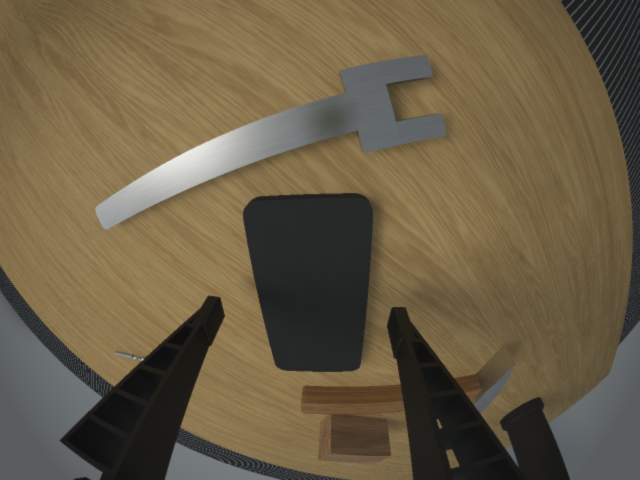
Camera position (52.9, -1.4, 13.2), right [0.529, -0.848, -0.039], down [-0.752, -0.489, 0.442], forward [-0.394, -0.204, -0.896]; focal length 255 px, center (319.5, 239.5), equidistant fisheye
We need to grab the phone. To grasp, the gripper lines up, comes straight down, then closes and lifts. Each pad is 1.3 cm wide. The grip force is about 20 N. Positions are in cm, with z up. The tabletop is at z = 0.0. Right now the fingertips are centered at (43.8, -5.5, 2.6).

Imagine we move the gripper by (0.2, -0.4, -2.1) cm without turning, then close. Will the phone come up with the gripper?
Yes.

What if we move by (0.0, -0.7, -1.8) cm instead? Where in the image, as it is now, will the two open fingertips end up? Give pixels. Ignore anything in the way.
(241, 293) and (391, 301)

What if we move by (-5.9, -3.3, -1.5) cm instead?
(244, 356) and (366, 364)

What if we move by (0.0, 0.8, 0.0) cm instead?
(211, 300) and (378, 311)

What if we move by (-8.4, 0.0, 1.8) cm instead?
(187, 383) and (311, 403)

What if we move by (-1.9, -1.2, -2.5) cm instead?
(240, 308) and (377, 316)

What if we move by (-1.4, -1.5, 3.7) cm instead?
(221, 378) and (403, 388)

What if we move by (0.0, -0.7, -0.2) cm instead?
(235, 310) and (397, 319)
